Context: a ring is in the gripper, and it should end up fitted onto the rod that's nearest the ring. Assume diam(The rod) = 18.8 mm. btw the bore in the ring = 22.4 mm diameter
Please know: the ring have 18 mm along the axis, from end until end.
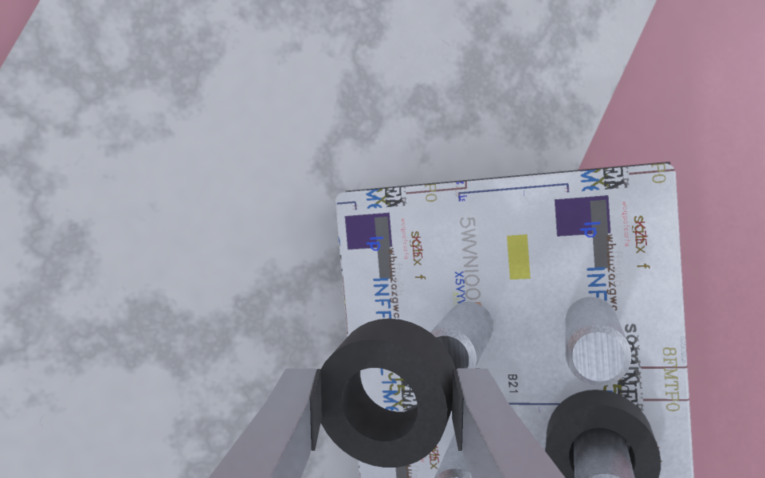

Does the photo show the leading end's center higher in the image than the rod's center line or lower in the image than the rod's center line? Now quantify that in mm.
Lower, 4.7 mm
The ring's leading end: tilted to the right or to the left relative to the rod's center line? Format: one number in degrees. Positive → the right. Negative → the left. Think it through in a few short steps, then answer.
Leading end at x=395, y=378
10 mm back along its center line: x=386, y=392
If it were straight, that would be at x=386, y=387
The difference has a component of 0.0 px to the right
At about 3.3 px/mm, that's 0.0 / 3.3 = 0.0 mm
Its back end leans asin(0.0 / 10) = 0° that way
=> 0
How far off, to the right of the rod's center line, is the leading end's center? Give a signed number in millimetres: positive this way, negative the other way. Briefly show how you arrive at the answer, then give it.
Leading end at x=395, y=378, rod at x=445, y=358
Gap along the axis ≈ 9.3 mm
Pushed straight on, it lands at x=402, y=369
Its miss has a component of 43.4 px to the left
Scale that way ≈ 3.08 px/mm
Offset = 43.4 / 3.08 = 14.1 mm
=> -14.1
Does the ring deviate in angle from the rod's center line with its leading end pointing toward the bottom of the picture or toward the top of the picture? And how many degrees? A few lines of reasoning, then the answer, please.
Leading end at x=395, y=378
10 mm back along its center line: x=386, y=392
If it were straight, that would be at x=386, y=387
The difference has a component of 4.7 px toward the bottom of the picture
At about 3.34 px/mm, that's 4.7 / 3.34 = 1.4 mm
Its back end leans asin(1.4 / 10) = 8° that way, so its leading end points toward the top of the picture
=> Up, 8°
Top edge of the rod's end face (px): x=446, y=335
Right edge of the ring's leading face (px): x=457, y=383
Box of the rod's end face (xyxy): [423, 335, 469, 381]
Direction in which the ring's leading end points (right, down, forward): [0.27, -0.21, 0.94]
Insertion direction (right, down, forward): [0.27, -0.07, 0.96]
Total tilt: 8°
